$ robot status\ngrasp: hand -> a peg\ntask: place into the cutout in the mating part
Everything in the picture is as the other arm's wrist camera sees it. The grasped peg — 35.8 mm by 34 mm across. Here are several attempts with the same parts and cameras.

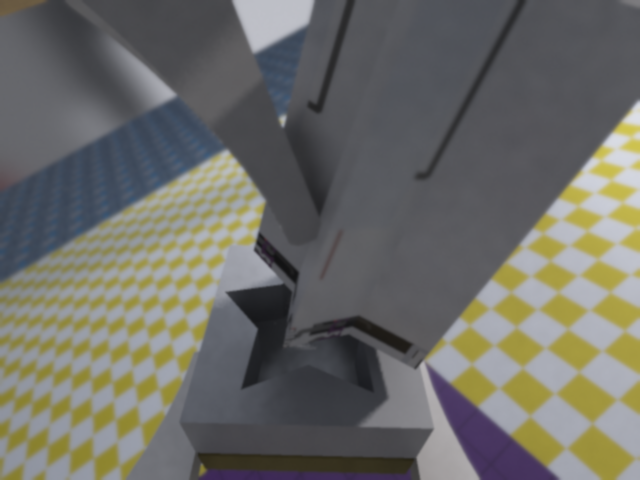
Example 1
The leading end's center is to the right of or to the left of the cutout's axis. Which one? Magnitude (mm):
right, 5.9 mm
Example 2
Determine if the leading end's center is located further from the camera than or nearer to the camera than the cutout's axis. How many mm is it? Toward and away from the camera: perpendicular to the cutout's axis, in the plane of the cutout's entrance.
further, 1.8 mm
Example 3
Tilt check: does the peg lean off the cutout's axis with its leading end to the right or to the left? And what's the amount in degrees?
left, 15°
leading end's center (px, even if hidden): (341, 293)
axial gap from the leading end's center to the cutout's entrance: 5.6 mm

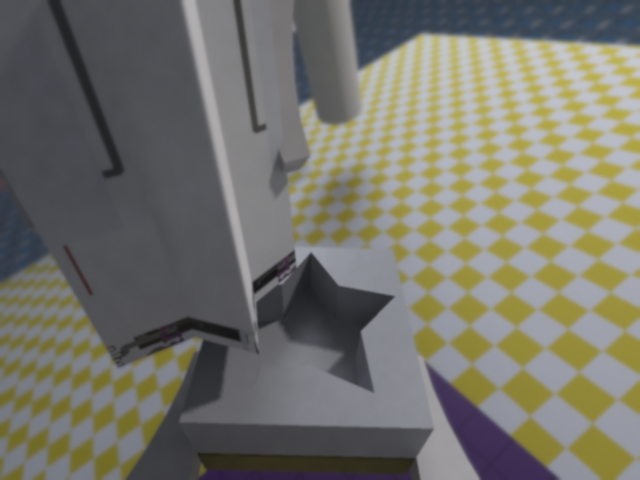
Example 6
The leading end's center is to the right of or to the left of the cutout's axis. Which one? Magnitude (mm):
left, 19.4 mm
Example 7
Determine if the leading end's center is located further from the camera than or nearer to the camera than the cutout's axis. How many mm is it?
further, 5.3 mm
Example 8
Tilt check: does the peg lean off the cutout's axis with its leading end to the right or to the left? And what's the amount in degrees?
right, 3°
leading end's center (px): (206, 300)
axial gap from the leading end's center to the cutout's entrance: 3.3 mm

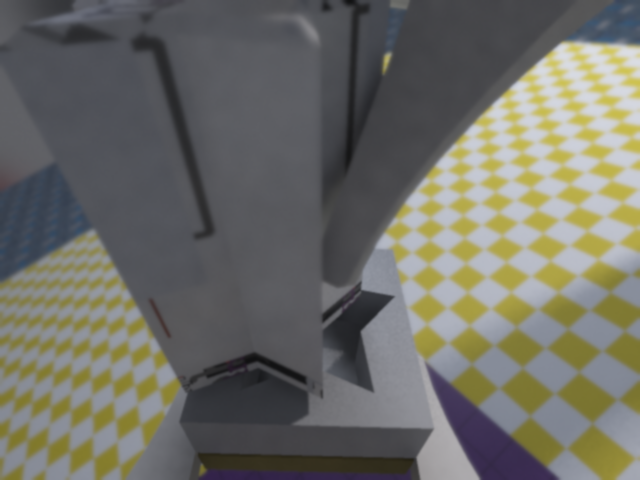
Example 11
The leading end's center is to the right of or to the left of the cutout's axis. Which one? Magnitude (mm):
left, 8.1 mm
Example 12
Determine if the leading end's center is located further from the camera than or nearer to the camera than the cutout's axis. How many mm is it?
nearer, 1.3 mm
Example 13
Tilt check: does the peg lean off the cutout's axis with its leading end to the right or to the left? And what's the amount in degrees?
right, 3°
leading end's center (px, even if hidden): (268, 321)
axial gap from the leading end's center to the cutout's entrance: 0.8 mm

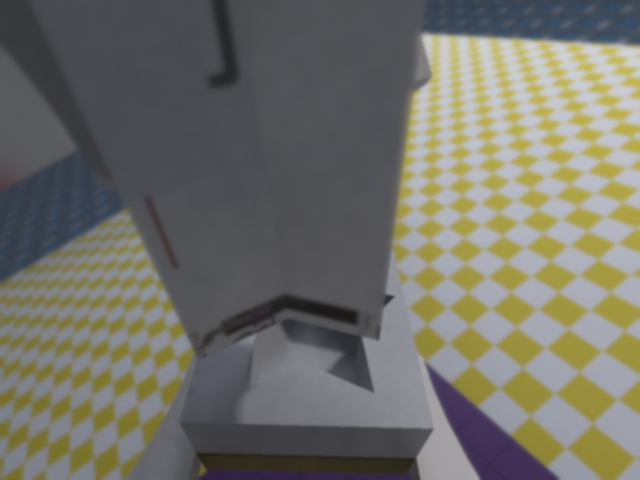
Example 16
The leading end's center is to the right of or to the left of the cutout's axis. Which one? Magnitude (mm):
left, 4.1 mm
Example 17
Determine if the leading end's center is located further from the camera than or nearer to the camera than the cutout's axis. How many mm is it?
nearer, 4.3 mm
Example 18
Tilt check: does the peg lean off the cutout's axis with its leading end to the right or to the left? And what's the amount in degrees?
right, 4°
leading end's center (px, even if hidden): (285, 270)
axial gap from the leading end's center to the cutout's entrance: 17.6 mm

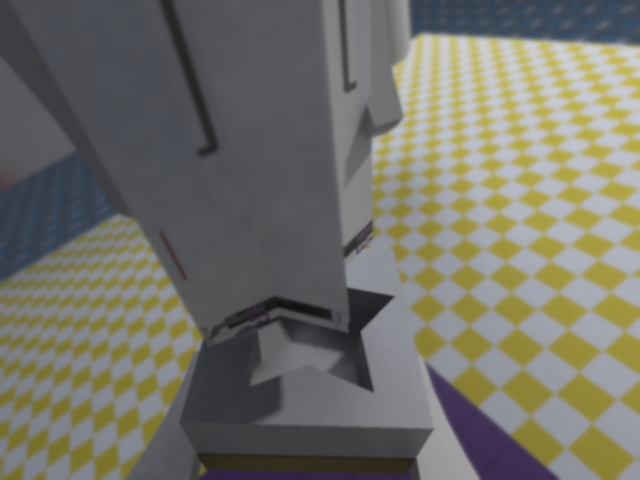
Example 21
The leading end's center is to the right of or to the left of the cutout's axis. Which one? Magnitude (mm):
left, 5.0 mm
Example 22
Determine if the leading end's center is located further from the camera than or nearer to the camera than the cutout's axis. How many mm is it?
further, 3.0 mm
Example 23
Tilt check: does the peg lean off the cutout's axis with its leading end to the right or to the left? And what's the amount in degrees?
right, 8°
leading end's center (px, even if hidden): (283, 274)
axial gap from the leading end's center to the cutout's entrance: 9.0 mm

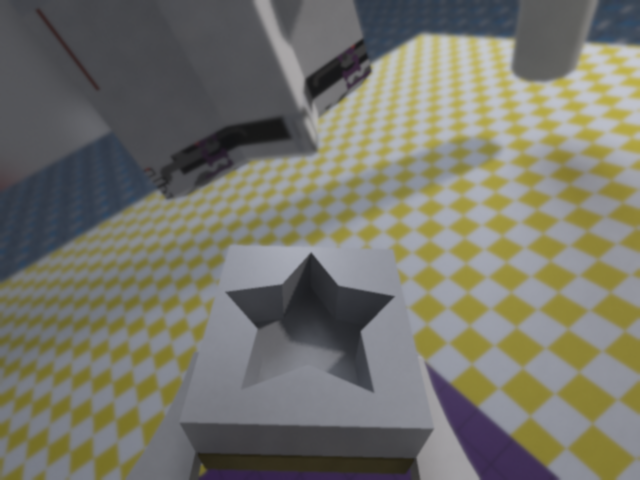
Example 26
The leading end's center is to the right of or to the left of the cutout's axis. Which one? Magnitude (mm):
left, 6.9 mm
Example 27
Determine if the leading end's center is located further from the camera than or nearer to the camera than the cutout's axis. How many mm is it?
further, 11.0 mm
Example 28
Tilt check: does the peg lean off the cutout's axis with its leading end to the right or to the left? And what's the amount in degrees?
right, 23°
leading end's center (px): (265, 132)
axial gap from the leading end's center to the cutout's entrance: 33.3 mm

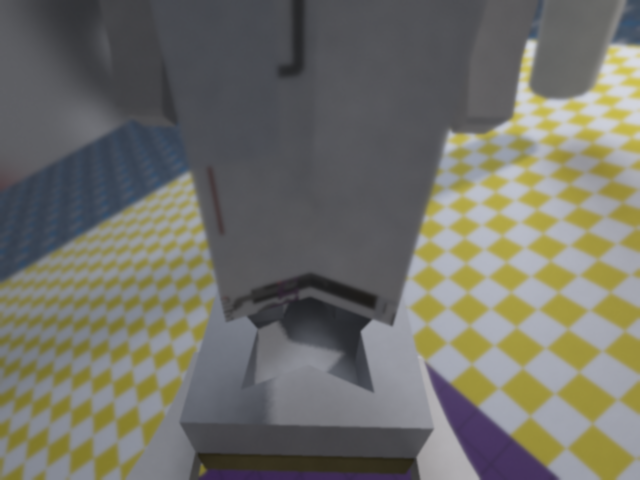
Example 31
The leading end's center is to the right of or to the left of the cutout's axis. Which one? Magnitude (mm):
0.0 mm
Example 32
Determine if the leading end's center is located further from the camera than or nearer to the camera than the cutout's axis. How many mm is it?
0.0 mm
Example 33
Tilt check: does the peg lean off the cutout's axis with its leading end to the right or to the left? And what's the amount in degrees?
0°
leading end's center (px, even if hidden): (311, 253)
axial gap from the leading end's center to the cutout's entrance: 17.2 mm

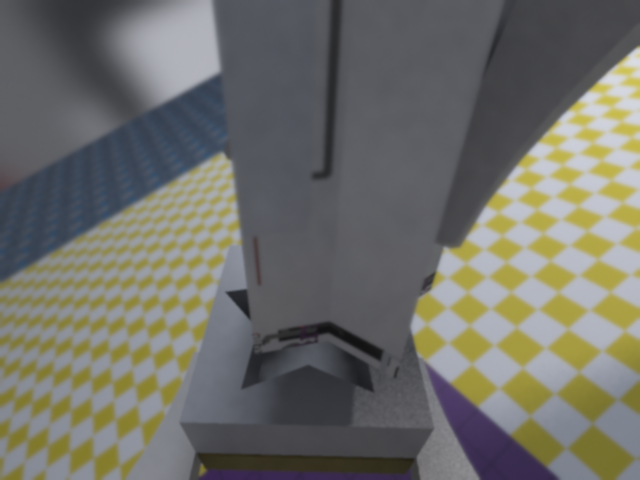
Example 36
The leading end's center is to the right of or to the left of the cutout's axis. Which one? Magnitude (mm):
right, 4.9 mm
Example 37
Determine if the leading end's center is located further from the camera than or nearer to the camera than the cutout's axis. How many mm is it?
further, 0.5 mm
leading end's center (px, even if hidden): (335, 301)
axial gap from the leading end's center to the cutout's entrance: 4.6 mm
